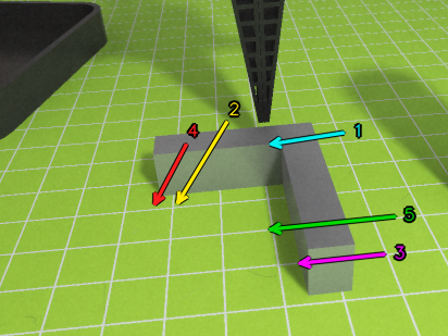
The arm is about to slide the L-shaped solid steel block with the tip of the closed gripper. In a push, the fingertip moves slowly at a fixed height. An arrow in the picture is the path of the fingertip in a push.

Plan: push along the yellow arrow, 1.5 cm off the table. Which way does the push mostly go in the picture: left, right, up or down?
down

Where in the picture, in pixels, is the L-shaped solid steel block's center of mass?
[271, 182]

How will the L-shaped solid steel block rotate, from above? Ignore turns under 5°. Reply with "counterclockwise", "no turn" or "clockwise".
counterclockwise
